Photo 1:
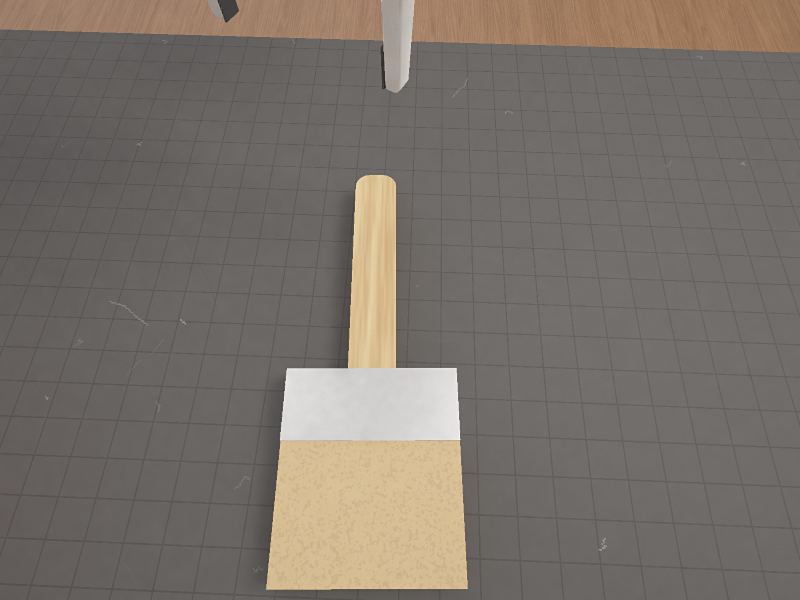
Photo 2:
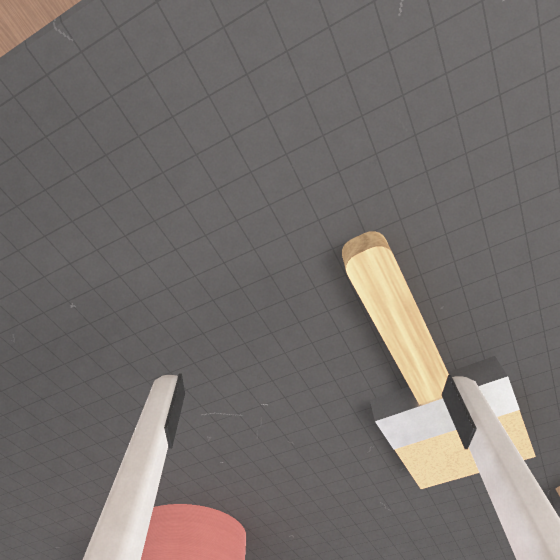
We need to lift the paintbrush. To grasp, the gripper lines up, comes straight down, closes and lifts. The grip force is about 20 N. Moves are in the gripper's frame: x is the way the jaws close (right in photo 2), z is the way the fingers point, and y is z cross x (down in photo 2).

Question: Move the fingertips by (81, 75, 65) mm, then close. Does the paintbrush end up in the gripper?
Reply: Yes.

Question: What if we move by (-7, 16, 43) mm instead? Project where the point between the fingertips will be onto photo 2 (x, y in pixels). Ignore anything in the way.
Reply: (282, 322)

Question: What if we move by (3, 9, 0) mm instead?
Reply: (322, 408)

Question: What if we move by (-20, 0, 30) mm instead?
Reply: (242, 308)

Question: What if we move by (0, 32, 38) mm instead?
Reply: (301, 364)

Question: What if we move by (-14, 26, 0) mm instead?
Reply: (259, 449)

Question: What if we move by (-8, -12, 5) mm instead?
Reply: (284, 332)

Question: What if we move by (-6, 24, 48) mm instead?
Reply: (284, 330)
